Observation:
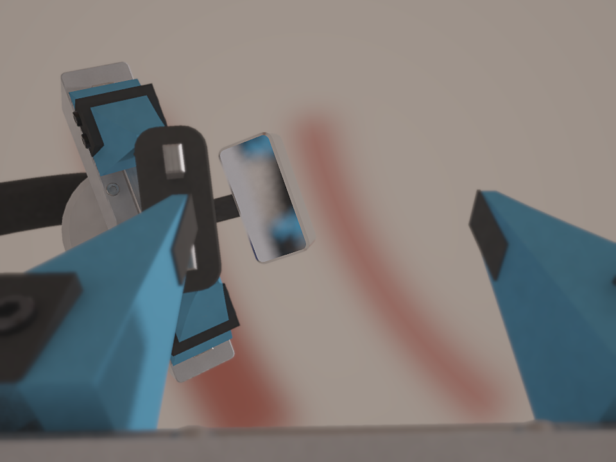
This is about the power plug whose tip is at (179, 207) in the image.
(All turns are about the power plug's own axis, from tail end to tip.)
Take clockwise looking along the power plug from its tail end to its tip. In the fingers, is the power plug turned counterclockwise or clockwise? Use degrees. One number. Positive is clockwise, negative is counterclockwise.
-13
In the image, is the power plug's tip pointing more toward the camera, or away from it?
Toward
